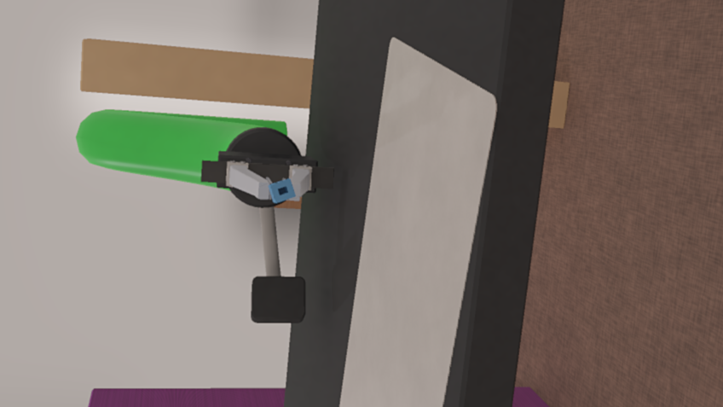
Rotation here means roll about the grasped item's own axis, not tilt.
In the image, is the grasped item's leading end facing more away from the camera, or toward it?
Toward
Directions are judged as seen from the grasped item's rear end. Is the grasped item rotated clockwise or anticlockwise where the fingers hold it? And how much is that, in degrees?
Clockwise, 21.2°
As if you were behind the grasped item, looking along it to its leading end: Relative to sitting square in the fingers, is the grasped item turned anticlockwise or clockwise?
Clockwise
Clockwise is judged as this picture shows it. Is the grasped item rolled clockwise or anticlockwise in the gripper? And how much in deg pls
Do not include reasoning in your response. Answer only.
Anticlockwise, 21.2°
